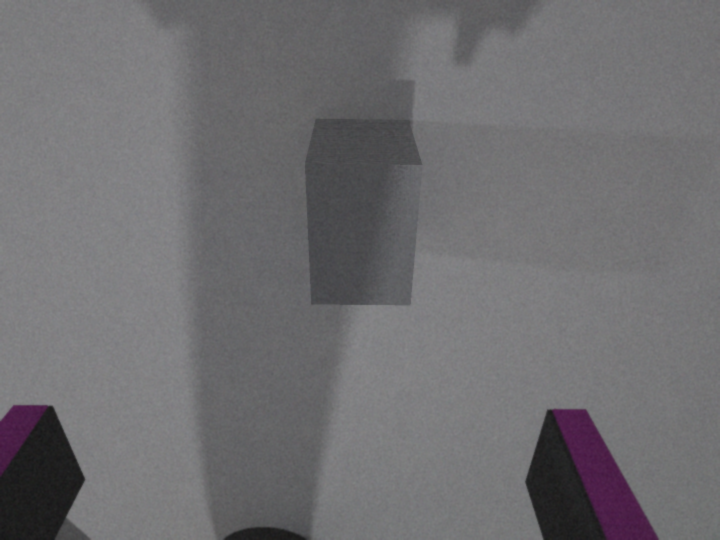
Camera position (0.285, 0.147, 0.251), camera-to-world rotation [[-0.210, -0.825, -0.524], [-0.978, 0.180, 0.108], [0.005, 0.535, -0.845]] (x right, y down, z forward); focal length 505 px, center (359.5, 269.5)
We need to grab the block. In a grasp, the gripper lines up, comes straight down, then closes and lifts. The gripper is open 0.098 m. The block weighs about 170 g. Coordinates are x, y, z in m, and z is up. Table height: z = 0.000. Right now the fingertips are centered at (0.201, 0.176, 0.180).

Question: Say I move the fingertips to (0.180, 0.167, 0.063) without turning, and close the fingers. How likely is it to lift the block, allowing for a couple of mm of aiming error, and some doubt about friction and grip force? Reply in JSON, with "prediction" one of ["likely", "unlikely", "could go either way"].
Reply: {"prediction": "could go either way"}

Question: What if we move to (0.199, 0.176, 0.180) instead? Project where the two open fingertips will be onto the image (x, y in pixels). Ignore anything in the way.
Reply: (75, 450) and (535, 453)

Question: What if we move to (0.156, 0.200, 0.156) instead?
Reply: (113, 485) and (437, 487)

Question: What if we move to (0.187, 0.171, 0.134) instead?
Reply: (184, 342) and (508, 345)
